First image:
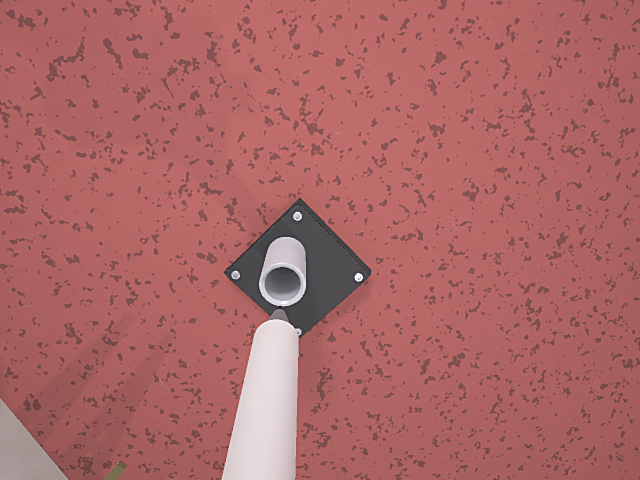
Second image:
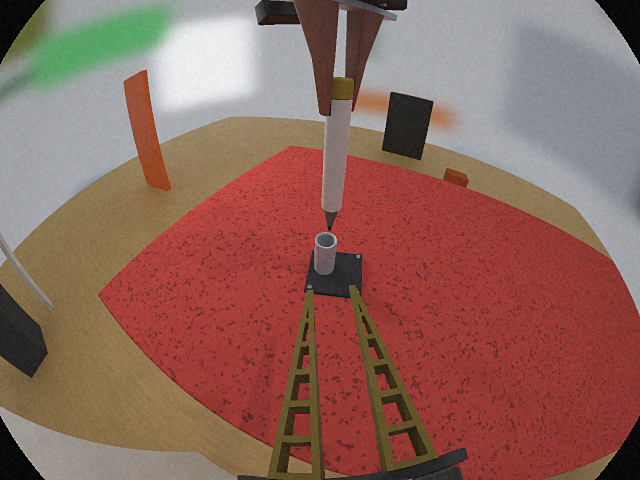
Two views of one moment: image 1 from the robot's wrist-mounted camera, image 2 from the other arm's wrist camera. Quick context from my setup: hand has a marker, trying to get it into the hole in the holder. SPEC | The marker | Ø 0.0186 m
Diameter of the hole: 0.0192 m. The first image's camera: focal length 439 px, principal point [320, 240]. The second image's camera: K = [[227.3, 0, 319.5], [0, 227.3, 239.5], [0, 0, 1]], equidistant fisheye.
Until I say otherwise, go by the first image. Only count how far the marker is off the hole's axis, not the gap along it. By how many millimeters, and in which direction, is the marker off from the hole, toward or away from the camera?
4.3 mm away from the camera
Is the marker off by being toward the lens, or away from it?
Away from the lens, 4.3 mm.
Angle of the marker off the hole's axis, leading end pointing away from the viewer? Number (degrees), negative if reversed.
0
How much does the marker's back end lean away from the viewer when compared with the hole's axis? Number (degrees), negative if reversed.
0
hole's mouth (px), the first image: [282, 285]
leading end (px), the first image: [280, 307]
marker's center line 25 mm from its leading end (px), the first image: [277, 331]
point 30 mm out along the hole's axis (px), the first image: [279, 309]
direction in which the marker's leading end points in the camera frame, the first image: [-0.03, -0.27, 0.96]
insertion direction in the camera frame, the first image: [-0.03, -0.27, 0.96]
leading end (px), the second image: [329, 230]
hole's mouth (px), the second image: [326, 239]
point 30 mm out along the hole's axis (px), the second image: [327, 219]
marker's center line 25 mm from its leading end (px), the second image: [330, 211]
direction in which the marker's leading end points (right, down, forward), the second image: [-0.03, 0.68, 0.73]
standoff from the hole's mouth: 17.9 mm
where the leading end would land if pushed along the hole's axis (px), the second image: [328, 242]
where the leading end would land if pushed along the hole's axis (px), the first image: [282, 292]
